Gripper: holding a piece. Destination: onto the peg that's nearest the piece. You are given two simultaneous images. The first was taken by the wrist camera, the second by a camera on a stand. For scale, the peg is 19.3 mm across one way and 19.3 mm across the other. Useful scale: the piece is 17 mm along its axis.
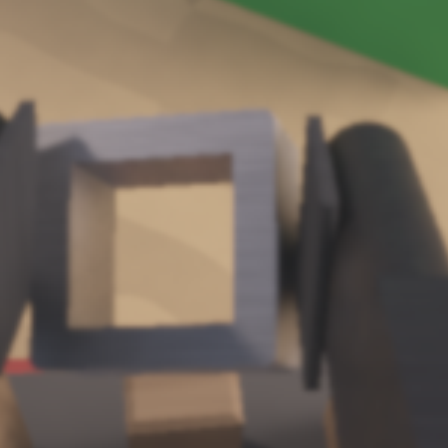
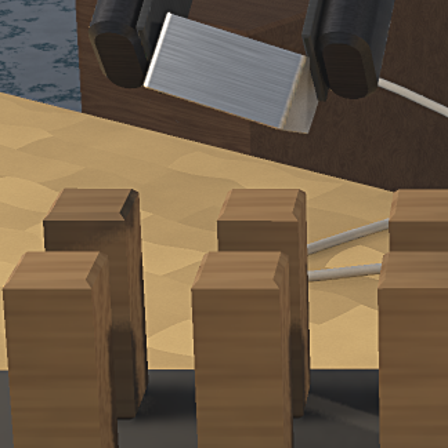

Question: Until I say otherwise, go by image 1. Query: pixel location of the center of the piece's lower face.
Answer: [187, 260]

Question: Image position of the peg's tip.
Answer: [180, 372]

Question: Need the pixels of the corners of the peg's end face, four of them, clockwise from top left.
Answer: [129, 332], [224, 324], [233, 412], [135, 421]

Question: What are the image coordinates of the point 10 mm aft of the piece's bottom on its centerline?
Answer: [166, 248]

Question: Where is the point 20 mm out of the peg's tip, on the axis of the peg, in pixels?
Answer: [179, 319]

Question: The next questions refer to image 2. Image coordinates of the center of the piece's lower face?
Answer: [228, 111]

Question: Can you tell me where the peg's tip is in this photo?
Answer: [240, 265]

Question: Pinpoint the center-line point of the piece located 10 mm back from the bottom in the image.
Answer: [242, 67]

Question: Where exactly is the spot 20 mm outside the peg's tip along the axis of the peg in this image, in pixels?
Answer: [237, 182]

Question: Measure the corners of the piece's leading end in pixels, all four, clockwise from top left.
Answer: [141, 86], [177, 92], [309, 134], [282, 130]

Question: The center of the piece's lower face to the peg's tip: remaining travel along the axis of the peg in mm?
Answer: 37 mm

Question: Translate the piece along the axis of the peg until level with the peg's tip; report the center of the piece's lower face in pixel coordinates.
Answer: [233, 266]

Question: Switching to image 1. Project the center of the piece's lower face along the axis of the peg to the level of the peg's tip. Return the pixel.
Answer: [188, 368]

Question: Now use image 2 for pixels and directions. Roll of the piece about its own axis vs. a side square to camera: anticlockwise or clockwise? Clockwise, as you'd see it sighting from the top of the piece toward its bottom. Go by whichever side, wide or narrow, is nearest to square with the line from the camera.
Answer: clockwise

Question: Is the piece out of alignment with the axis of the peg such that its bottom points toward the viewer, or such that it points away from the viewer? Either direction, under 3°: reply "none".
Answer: toward

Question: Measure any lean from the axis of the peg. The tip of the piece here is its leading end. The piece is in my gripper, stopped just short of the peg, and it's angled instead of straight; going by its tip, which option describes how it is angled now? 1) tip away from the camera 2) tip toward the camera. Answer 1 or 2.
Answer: 2

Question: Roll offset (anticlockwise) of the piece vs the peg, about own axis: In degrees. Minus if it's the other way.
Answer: -8

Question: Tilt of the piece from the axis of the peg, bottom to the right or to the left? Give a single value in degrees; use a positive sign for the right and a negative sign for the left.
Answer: -20

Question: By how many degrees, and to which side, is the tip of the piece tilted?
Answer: 20° to the left
